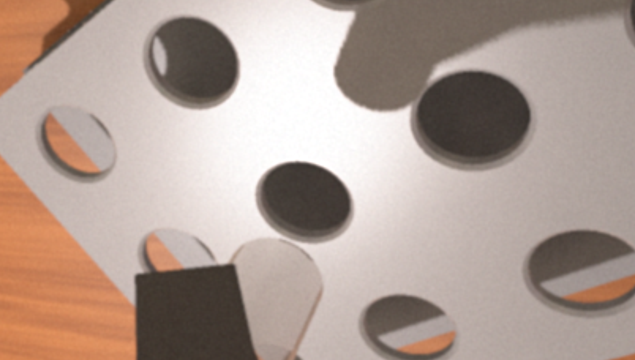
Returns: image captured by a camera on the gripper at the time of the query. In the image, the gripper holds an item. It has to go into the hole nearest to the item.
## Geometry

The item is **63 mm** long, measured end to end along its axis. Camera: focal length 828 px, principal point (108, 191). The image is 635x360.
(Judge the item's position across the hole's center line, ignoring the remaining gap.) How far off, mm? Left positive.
-1.1 mm
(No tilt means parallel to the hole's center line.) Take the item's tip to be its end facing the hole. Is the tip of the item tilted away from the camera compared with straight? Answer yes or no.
yes
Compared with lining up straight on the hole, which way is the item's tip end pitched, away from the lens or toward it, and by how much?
Away from the lens, 9°
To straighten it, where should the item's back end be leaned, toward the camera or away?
It should be leaned away from the camera.
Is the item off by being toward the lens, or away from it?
Toward the lens, 12.1 mm.
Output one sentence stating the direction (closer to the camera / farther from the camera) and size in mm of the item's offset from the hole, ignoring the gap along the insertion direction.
The item is 12.1 mm closer to the camera.
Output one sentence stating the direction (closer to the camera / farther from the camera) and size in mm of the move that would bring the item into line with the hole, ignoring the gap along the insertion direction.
Move it 12.1 mm farther from the camera.
